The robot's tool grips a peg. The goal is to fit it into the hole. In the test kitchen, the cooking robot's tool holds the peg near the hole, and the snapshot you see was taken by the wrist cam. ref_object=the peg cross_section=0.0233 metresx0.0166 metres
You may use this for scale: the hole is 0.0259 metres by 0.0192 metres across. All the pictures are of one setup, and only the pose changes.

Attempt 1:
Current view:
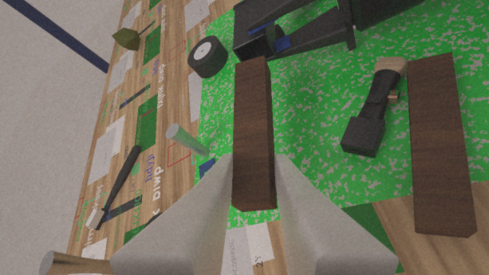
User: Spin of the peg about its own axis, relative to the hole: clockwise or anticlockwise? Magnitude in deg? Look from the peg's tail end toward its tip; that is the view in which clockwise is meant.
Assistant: clockwise, 9 degrees
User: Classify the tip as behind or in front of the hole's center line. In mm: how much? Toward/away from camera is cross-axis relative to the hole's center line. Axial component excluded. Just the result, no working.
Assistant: in front, 1.4 mm
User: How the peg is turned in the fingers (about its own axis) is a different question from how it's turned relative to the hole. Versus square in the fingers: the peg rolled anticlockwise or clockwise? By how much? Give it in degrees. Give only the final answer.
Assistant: anticlockwise, 19 degrees

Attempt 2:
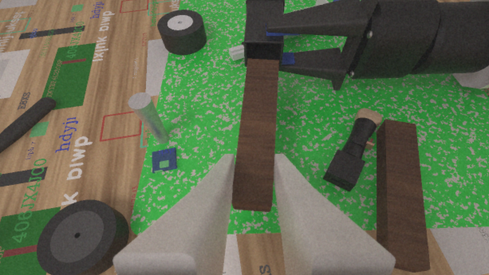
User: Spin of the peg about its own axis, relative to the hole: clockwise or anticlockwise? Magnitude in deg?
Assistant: 0 degrees
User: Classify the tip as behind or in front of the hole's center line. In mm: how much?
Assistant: behind, 5.1 mm
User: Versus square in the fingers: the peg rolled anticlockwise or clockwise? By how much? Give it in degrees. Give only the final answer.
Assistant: 0 degrees

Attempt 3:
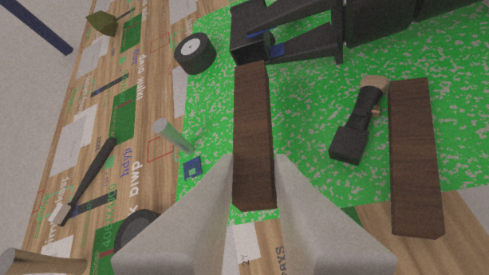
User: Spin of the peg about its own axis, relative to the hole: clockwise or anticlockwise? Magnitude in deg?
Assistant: clockwise, 4 degrees
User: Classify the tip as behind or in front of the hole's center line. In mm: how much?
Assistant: in front, 1.7 mm
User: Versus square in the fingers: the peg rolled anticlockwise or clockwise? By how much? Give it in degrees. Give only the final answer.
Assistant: anticlockwise, 15 degrees

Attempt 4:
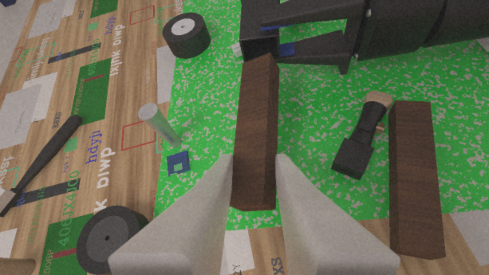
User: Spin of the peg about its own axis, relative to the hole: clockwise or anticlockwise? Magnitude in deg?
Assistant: anticlockwise, 20 degrees
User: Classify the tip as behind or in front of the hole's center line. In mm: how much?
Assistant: behind, 4.4 mm
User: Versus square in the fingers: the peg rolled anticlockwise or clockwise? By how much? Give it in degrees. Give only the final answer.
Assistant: anticlockwise, 29 degrees

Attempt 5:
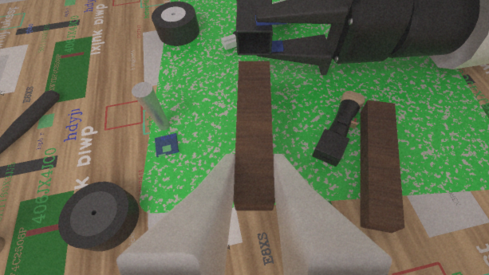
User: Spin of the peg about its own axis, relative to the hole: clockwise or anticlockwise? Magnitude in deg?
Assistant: 0 degrees
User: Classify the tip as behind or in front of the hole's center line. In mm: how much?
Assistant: 0.0 mm
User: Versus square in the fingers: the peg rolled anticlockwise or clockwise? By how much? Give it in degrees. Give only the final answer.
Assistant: 0 degrees

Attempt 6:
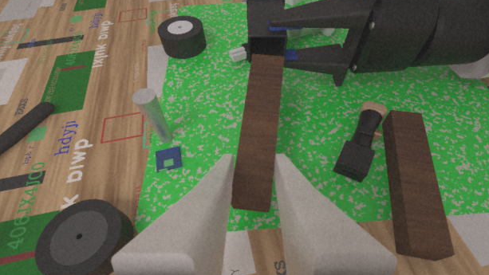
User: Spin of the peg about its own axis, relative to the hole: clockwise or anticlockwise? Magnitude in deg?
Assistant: 0 degrees
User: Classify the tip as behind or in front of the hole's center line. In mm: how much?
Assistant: behind, 2.5 mm
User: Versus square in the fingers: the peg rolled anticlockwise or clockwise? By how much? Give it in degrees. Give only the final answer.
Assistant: anticlockwise, 1 degree

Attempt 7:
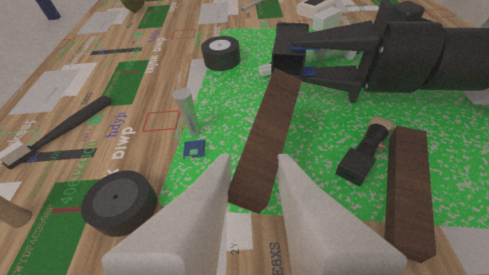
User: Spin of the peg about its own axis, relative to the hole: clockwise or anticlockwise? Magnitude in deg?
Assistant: clockwise, 18 degrees
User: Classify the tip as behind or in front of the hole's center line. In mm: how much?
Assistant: in front, 5.0 mm
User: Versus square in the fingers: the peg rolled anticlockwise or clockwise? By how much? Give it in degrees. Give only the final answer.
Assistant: clockwise, 16 degrees

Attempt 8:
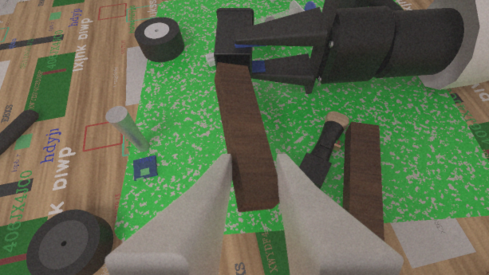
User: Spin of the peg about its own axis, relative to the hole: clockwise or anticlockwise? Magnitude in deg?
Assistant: clockwise, 18 degrees
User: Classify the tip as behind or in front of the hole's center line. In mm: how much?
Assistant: in front, 1.8 mm
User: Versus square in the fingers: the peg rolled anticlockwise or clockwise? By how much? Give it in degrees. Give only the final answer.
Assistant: clockwise, 18 degrees
